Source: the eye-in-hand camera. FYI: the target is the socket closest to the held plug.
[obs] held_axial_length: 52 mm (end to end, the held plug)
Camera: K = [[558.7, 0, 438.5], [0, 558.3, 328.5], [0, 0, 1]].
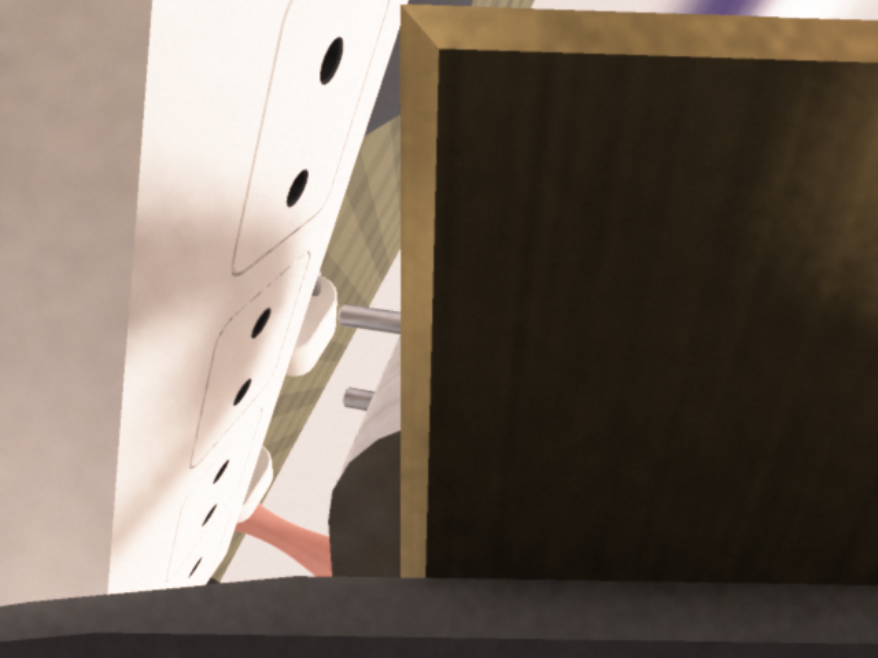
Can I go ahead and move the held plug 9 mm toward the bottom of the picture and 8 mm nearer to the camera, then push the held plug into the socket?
No. Tilt the held plug's back end 16° toward the bottom of the picture and 17° further from the camera, pivoting on its tip. Twist it 8° anticlockwise, as seen from its back end. Then make that move, and push it straight in.

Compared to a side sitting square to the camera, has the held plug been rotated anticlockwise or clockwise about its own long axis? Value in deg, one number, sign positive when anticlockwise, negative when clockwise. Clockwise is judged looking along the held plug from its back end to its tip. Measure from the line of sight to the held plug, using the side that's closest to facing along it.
31
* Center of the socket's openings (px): (251, 359)
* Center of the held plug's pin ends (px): (343, 357)
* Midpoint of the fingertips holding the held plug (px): (455, 363)
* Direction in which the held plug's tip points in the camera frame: [-0.96, -0.14, 0.23]
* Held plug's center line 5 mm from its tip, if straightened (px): (365, 368)
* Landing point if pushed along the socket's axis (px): (283, 325)
